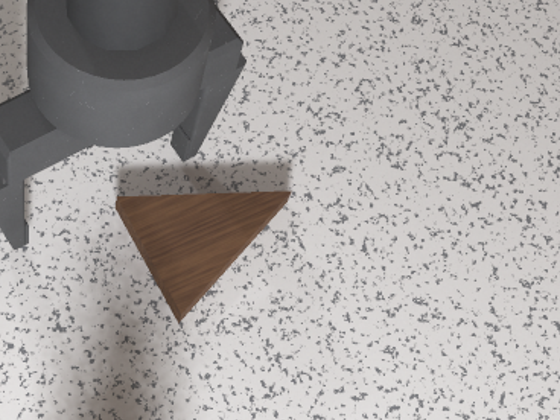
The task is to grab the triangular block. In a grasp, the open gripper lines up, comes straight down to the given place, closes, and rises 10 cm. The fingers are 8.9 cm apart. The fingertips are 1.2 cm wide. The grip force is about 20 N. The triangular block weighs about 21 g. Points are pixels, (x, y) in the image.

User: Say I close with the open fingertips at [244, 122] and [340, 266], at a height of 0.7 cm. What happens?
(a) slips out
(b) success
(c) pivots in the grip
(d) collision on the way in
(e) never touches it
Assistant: b
